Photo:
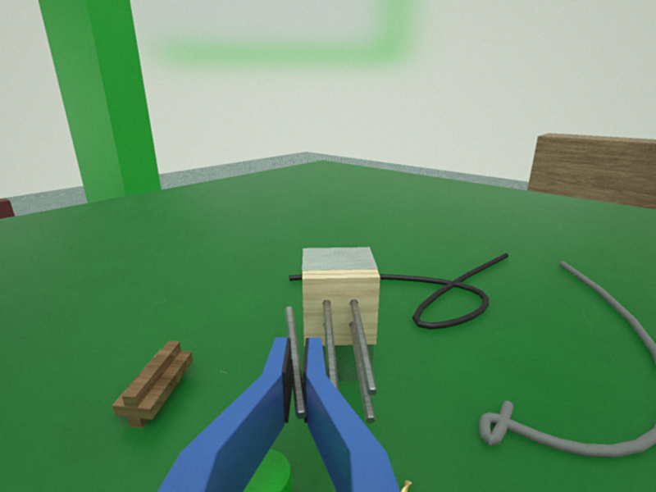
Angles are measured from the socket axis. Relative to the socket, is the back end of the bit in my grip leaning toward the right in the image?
Yes
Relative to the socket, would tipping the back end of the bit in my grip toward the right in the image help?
No
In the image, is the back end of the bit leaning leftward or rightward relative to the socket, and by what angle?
Rightward, 6°
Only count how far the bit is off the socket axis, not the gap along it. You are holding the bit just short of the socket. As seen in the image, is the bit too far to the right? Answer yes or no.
No
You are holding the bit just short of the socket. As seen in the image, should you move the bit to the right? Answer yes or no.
Yes
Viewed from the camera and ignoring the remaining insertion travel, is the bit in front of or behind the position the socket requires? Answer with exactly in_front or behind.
in_front
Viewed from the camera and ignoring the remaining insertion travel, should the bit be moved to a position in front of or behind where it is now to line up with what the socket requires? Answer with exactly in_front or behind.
behind
